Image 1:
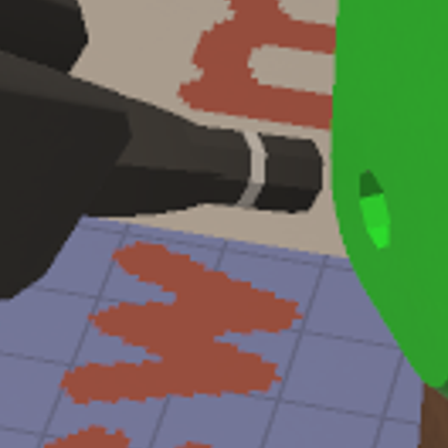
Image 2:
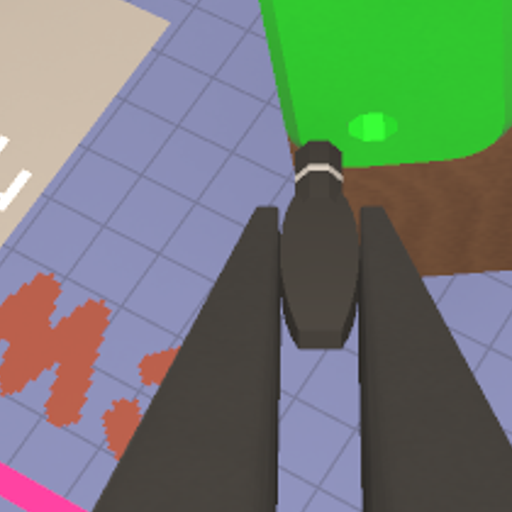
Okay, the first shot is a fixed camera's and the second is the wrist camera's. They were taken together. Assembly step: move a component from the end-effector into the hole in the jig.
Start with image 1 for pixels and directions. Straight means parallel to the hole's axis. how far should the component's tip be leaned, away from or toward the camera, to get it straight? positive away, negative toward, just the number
-16°
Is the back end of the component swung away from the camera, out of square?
No
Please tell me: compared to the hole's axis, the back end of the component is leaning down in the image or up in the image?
up
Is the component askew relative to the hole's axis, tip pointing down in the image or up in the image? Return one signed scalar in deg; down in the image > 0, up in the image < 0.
+16
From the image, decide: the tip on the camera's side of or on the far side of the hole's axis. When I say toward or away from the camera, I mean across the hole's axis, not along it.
far side
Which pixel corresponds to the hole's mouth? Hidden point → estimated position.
[374, 209]
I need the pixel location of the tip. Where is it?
[304, 177]
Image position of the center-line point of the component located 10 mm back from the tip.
[167, 160]
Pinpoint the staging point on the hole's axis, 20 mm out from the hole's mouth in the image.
[70, 279]
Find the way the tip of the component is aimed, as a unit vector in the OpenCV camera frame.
[0.87, 0.04, 0.49]
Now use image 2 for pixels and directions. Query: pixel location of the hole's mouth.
[372, 127]
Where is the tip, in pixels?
[318, 158]
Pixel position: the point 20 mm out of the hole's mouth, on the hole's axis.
[383, 306]
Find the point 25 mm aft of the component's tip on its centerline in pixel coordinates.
[319, 321]
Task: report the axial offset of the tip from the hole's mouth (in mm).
2.5 mm
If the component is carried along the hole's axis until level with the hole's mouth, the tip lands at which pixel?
[317, 136]
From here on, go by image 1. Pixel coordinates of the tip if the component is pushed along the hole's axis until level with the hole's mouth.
[340, 168]
